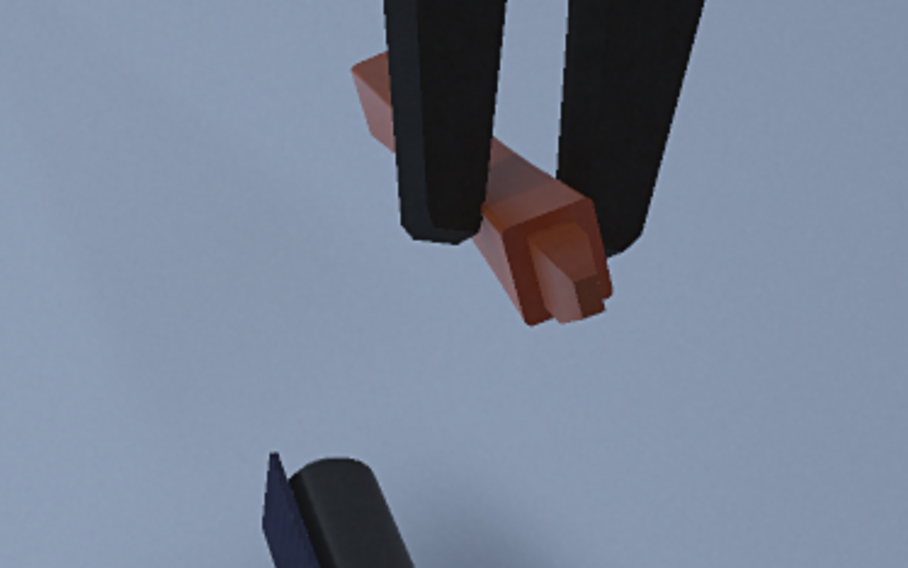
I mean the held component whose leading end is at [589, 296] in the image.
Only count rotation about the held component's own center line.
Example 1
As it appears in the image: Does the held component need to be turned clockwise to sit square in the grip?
yes
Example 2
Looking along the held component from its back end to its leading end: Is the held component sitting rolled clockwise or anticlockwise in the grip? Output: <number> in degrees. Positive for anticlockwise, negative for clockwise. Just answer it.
-31.4
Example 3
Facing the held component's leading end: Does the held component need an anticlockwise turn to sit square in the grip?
no
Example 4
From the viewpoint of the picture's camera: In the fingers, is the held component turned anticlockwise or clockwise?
anticlockwise
